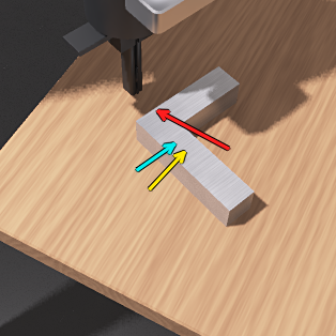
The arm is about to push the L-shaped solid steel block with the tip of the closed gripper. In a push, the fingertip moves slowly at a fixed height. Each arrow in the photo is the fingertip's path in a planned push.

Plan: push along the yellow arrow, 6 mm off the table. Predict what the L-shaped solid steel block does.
It slides along with almost no turn.
